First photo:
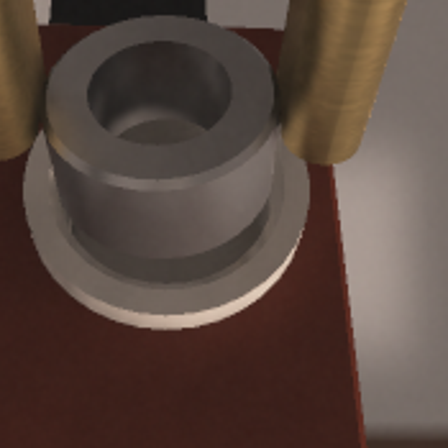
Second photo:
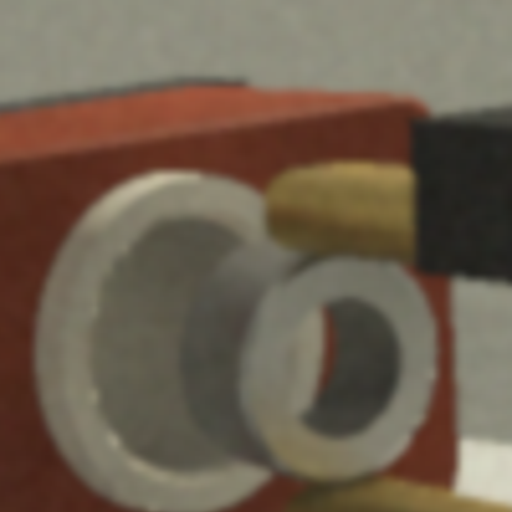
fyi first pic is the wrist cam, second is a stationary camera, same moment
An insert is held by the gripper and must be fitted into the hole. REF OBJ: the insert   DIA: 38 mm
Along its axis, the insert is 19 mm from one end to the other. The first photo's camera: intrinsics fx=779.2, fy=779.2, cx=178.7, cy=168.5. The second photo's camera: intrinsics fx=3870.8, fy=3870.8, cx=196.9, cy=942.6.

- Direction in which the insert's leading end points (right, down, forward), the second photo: [-0.53, -0.27, 0.81]
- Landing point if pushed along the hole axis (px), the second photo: (222, 345)

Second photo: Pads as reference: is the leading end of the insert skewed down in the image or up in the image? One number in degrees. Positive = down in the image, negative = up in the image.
-3
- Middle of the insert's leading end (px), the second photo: (278, 351)
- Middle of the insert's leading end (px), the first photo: (164, 166)
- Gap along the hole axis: 1.4 cm
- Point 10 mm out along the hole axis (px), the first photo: (167, 152)
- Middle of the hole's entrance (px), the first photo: (167, 179)
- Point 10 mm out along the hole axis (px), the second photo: (235, 351)
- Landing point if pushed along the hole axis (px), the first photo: (164, 204)

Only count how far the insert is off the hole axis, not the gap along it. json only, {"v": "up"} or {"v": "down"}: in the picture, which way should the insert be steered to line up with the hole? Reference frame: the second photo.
{"v": "down"}

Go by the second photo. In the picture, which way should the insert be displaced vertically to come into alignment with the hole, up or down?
Down

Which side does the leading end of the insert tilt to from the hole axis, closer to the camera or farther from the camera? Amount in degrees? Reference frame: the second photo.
7° farther

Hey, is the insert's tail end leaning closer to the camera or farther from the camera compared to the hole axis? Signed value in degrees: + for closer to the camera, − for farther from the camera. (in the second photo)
7
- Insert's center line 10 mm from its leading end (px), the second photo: (312, 360)

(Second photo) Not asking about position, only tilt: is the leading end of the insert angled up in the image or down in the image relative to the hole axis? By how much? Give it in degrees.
5° up

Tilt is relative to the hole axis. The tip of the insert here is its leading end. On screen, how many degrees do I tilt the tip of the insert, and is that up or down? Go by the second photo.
5°, down
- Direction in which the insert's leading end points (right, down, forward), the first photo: [0.03, 0.63, 0.78]

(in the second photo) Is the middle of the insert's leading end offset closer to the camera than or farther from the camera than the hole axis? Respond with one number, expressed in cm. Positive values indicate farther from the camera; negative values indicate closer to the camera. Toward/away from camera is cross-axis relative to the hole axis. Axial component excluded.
0.6

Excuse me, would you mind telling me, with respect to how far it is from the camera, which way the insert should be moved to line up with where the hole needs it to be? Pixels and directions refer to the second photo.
Nearer the camera
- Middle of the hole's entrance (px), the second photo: (196, 347)
